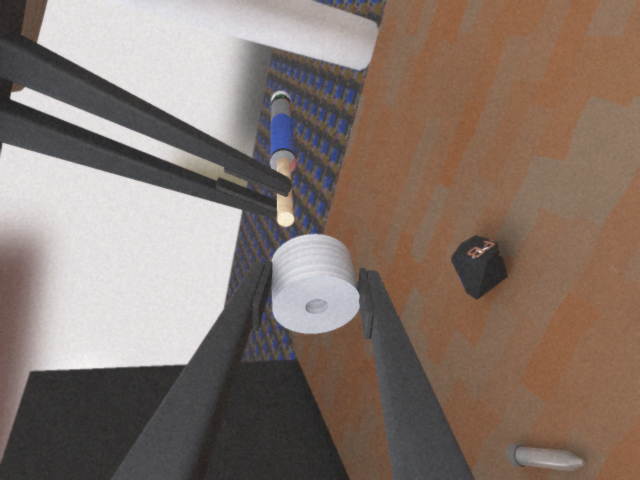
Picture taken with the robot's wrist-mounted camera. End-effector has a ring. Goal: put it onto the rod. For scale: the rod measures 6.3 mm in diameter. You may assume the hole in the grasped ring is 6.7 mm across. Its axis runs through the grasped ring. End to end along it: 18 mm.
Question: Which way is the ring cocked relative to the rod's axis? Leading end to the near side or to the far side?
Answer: Near side

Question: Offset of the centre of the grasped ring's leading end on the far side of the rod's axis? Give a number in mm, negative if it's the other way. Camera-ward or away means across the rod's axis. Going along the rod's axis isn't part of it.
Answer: -1.8

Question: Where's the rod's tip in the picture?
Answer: (285, 219)

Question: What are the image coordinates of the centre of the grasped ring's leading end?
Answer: (311, 263)

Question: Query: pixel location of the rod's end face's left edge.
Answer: (277, 219)

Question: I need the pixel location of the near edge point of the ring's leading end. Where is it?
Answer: (309, 233)

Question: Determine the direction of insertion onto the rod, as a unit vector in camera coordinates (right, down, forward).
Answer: [-0.09, -0.55, 0.83]

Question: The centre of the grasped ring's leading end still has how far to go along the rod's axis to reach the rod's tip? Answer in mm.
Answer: 31.8 mm

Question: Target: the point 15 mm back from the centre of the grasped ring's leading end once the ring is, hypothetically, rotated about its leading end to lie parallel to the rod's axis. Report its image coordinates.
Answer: (314, 295)

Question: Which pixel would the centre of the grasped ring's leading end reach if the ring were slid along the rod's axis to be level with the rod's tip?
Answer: (305, 213)
